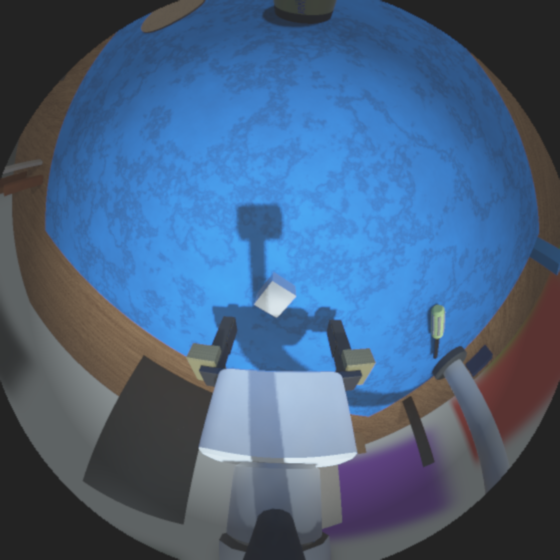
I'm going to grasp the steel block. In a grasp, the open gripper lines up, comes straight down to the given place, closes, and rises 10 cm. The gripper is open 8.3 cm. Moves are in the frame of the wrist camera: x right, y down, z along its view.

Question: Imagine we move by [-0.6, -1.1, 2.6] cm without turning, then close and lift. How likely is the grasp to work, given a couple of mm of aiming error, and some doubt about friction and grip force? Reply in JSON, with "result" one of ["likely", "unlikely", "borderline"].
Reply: {"result": "unlikely"}

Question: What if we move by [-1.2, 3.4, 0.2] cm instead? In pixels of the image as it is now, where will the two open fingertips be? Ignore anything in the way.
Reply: [226, 355] and [312, 359]

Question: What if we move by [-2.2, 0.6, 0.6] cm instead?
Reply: [216, 327] and [303, 332]

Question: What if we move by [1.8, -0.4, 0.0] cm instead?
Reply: [256, 320] and [346, 321]
